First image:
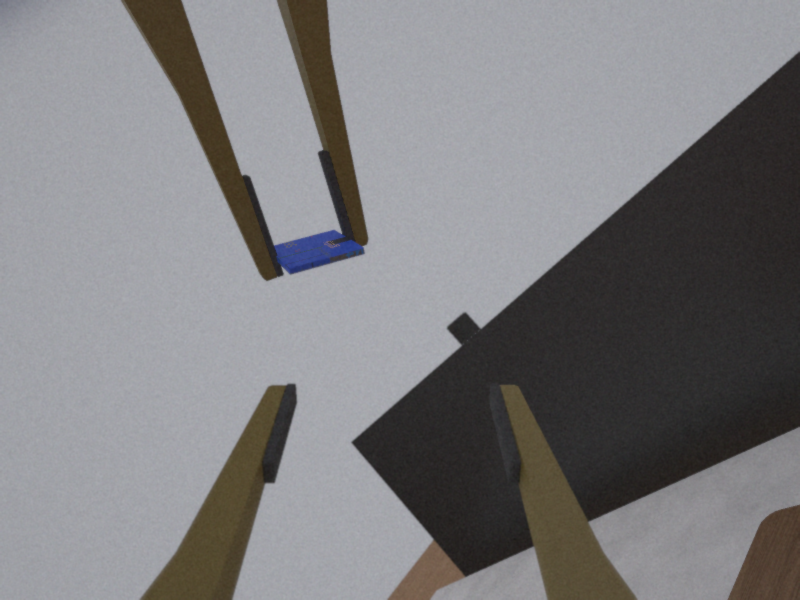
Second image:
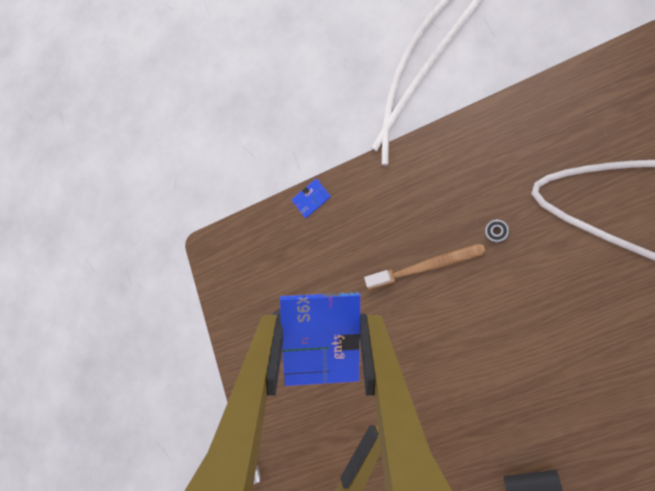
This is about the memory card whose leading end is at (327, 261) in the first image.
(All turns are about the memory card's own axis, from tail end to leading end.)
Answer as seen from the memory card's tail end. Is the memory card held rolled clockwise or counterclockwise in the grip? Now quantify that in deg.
5° counterclockwise

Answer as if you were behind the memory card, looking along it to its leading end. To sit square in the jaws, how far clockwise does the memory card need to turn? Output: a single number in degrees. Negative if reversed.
5

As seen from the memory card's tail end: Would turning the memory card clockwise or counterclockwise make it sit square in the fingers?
clockwise
